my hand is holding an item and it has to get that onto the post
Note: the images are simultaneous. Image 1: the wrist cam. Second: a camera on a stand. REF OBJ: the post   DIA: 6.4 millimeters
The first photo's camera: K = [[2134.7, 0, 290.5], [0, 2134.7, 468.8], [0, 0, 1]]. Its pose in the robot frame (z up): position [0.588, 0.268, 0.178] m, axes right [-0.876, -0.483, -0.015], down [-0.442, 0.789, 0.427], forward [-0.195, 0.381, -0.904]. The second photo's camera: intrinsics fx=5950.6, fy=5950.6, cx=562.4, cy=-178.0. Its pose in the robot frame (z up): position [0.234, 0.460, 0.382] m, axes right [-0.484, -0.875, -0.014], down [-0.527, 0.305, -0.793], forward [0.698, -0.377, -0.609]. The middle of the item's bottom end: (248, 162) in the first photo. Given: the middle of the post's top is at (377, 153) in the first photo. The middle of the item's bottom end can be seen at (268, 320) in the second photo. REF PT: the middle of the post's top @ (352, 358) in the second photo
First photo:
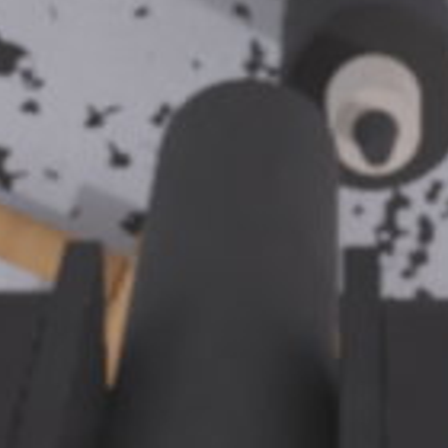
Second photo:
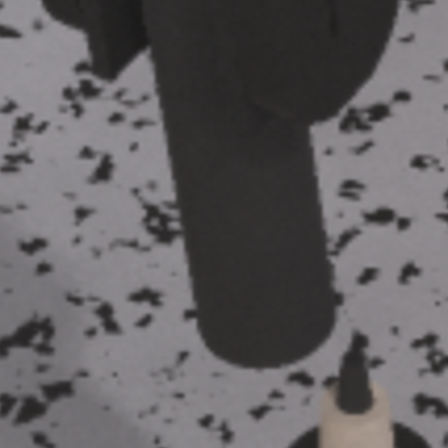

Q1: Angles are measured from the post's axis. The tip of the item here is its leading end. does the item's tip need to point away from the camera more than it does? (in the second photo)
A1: no

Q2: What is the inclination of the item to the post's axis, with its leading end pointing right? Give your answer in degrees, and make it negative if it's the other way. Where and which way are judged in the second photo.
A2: 4

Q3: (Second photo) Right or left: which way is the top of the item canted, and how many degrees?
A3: Left, 4 degrees

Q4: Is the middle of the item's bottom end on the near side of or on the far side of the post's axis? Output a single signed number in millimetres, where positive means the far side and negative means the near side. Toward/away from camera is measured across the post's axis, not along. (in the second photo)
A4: 4.5

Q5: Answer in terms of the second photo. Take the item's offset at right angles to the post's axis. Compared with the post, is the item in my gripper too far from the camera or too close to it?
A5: It's too far from the camera.

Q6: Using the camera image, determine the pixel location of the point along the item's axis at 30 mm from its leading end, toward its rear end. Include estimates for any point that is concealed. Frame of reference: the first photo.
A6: (225, 390)

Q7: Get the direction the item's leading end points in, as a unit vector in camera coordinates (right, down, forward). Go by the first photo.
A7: [0.02, -0.52, 0.85]

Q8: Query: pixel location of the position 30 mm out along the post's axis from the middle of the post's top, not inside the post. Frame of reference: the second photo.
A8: (339, 81)

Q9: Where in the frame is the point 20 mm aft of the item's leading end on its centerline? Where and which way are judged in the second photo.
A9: (240, 152)

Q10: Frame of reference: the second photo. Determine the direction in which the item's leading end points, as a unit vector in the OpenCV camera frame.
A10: [0.08, 0.74, 0.67]

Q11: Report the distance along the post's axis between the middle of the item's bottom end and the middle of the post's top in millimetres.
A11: 0.7 mm

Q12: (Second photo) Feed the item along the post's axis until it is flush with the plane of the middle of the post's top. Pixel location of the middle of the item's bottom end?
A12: (268, 326)

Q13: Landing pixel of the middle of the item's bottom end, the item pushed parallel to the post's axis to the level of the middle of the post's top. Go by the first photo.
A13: (249, 158)
